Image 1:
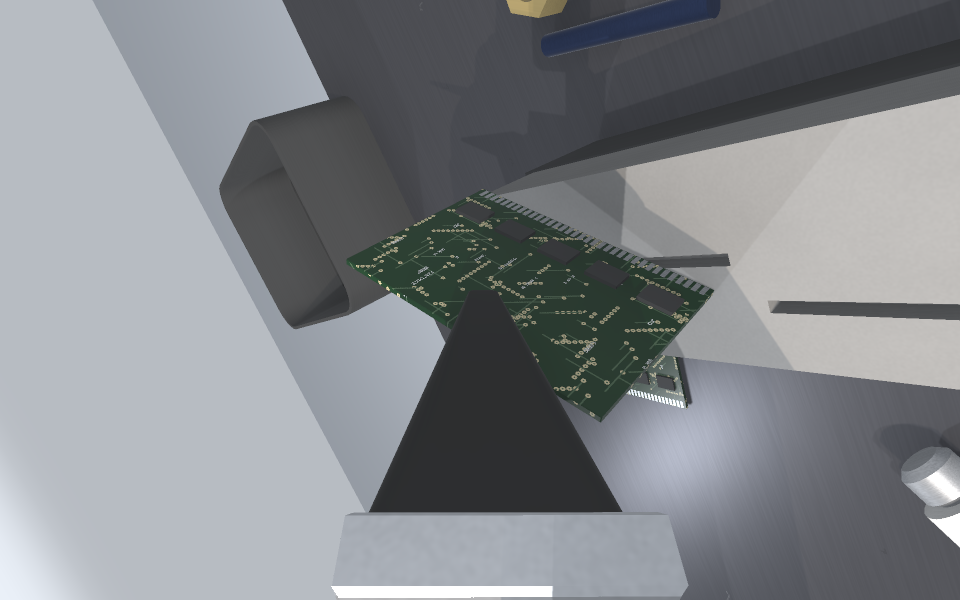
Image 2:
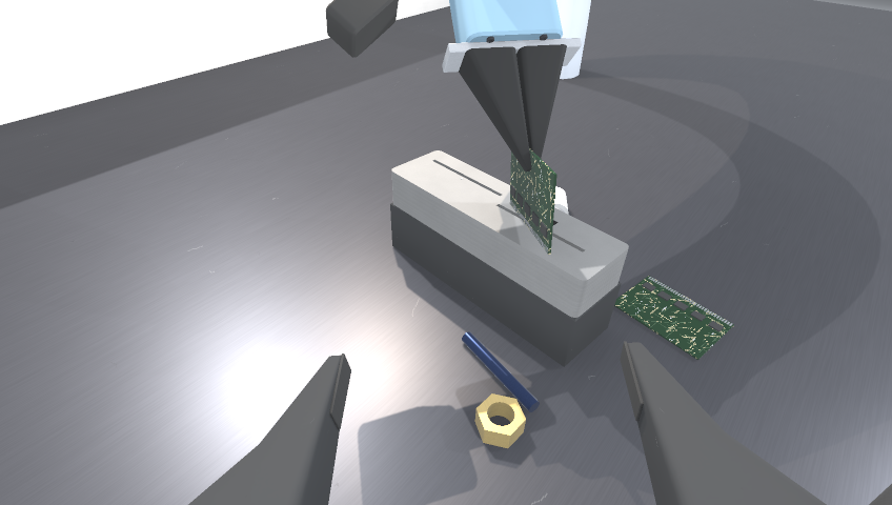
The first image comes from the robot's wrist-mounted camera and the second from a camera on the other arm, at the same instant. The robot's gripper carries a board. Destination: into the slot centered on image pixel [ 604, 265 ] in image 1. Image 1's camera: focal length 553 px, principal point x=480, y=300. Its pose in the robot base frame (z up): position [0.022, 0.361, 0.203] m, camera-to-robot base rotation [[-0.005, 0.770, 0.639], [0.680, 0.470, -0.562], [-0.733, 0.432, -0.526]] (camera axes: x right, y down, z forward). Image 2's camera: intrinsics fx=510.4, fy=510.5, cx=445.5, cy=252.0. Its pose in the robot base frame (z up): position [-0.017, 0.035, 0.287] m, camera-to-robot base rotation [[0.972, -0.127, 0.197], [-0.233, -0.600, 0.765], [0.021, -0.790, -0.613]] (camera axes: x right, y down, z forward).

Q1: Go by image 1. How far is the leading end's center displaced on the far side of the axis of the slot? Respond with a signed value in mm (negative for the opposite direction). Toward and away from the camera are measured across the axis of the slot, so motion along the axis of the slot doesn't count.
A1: -4
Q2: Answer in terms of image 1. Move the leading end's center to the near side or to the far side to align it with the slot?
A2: far side
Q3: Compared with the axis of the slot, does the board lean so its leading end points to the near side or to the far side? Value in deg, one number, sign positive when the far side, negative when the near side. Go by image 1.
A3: 5.9
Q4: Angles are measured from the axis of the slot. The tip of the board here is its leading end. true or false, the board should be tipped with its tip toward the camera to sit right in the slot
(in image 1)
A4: true
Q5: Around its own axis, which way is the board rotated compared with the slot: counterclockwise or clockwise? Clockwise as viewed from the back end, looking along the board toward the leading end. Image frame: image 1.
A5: clockwise
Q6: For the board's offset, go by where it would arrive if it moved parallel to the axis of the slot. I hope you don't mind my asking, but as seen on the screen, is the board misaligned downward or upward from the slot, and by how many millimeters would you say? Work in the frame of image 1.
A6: Upward, 10 mm
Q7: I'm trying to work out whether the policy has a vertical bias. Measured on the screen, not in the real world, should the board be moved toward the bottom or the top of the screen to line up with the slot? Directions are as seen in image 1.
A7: Bottom
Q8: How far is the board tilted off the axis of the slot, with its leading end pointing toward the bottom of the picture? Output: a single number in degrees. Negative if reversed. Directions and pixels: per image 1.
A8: -3.7
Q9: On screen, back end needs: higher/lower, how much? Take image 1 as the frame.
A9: Higher, 3.7°
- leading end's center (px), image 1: x=585, y=235
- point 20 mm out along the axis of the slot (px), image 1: x=556, y=295
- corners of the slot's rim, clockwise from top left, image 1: x=517, y=264, x=727, y=253, x=730, y=266, x=520, y=272
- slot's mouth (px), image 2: x=538, y=226
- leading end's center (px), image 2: x=528, y=226
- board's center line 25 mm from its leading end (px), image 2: x=530, y=192
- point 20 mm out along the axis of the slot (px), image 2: x=542, y=201
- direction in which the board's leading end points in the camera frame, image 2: [0.04, 0.85, 0.53]
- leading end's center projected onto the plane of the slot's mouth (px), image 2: x=527, y=232
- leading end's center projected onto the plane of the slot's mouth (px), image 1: x=595, y=229
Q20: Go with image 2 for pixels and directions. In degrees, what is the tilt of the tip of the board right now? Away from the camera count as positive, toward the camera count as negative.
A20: -5.0°
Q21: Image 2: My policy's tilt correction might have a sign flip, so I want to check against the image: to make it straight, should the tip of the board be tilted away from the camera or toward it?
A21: The tip should be tilted away from the camera.
